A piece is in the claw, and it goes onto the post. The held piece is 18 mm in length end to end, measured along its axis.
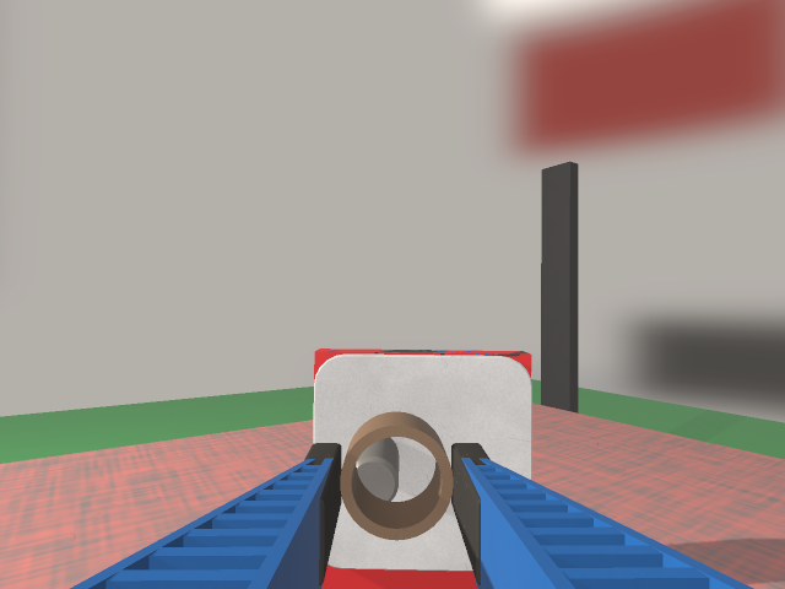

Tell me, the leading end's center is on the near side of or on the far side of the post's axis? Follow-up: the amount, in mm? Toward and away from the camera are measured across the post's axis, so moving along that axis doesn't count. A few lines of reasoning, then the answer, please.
Leading end at (395, 461), post at (372, 484)
Gap along the axis ≈ 6.6 mm
Pushed straight on, it lands at (396, 454)
Its miss has a component of 31.7 px to the near side
Scale that way ≈ 3.09 px/mm
Offset = 31.7 / 3.09 = 10.3 mm
Answer: Near side, 10.3 mm
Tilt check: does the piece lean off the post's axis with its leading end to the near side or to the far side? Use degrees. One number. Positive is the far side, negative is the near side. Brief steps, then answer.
Leading end at (395, 461)
10 mm back along its center line: (396, 472)
If it were straight, that would be at (395, 473)
The difference has a component of 0.5 px to the near side
At about 3.47 px/mm, that's 0.5 / 3.47 = 0.1 mm
Its tail end leans asin(0.1 / 10) = 1° that way, so its leading end points to the far side
Answer: 1
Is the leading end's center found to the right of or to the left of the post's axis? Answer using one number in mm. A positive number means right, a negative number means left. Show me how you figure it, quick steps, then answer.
Leading end at (395, 461), post at (372, 484)
Gap along the axis ≈ 6.6 mm
Pushed straight on, it lands at (396, 454)
Its miss has a component of 20.8 px right
Scale that way ≈ 3.07 px/mm
Offset = 20.8 / 3.07 = 6.8 mm
Answer: 6.8
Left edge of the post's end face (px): (350, 481)
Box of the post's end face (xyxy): [350, 461, 394, 506]
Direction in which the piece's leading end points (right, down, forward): [0.00, 0.04, 1.00]
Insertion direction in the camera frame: [0.02, 0.02, 1.00]
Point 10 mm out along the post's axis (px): (370, 496)
